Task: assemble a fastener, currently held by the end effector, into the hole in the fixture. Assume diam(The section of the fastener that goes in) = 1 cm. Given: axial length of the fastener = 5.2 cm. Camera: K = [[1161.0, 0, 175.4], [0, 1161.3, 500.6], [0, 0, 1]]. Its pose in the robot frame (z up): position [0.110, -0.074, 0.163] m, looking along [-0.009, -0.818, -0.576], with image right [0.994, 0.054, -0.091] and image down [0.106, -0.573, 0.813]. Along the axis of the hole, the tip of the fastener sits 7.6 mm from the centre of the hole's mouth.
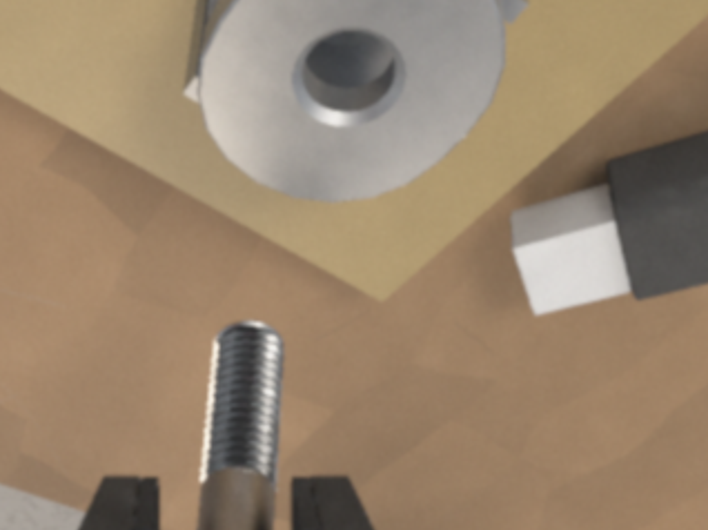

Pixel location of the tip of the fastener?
[249, 343]

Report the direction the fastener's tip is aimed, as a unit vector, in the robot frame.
[0.00, 0.00, -1.00]

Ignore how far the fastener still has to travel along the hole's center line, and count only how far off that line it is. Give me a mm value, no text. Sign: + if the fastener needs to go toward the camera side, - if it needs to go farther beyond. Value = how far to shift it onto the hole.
37.6

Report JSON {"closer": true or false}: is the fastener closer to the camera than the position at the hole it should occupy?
{"closer": false}

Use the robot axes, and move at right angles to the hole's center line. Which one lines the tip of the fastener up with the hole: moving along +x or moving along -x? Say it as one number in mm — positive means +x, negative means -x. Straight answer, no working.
7.2

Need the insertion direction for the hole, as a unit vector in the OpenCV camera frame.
[0.09, -0.81, 0.58]

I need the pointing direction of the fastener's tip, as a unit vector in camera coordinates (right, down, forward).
[0.09, -0.81, 0.58]

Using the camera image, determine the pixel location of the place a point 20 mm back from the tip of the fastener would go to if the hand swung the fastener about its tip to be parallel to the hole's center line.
[241, 454]

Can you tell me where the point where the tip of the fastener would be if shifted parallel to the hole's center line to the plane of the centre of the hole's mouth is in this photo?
[252, 304]

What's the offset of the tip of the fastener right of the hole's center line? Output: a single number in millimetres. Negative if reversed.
-11.0

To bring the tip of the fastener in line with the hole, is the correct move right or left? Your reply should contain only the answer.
right

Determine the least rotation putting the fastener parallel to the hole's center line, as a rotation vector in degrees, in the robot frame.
[0, 0, 0]

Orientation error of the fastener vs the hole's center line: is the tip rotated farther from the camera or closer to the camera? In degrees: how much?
0°

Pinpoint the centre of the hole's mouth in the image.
[348, 78]
